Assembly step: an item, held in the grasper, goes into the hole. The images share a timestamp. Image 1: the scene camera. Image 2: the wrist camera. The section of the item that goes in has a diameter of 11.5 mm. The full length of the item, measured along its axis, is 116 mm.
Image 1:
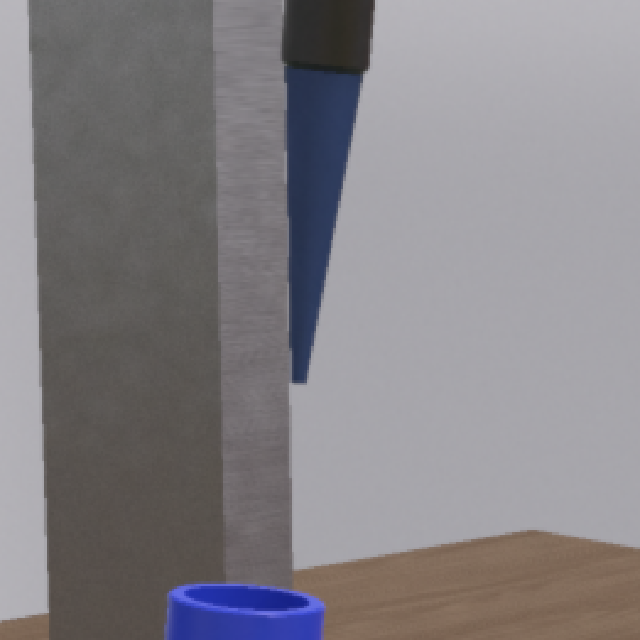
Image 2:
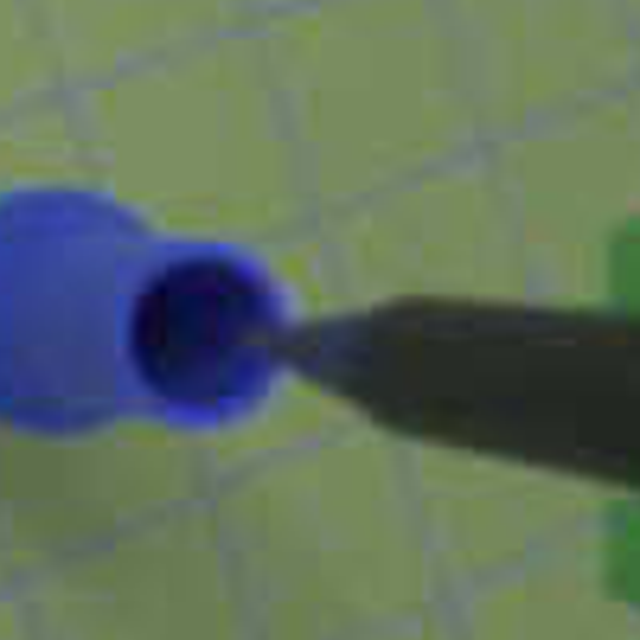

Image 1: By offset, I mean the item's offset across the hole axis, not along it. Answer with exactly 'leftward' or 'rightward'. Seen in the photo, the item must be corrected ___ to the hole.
leftward

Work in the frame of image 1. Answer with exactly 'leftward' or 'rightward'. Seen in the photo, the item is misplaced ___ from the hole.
rightward
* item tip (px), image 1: (298, 383)
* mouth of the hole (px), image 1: (247, 597)
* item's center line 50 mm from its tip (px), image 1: (326, 44)
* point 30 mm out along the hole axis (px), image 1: (263, 400)
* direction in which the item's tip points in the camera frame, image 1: [-0.11, 0.98, 0.18]
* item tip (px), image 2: (250, 340)
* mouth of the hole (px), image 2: (201, 334)
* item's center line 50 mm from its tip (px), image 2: (429, 368)
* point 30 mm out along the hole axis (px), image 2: (283, 348)
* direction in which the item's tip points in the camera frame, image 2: [-0.35, 0.00, 0.94]
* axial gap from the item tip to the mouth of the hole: 33.0 mm
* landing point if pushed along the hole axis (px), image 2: (163, 326)
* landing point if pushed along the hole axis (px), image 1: (280, 599)

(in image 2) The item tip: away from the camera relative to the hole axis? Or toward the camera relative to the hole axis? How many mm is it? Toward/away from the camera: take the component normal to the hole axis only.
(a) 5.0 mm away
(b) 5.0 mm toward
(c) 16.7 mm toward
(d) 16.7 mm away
b
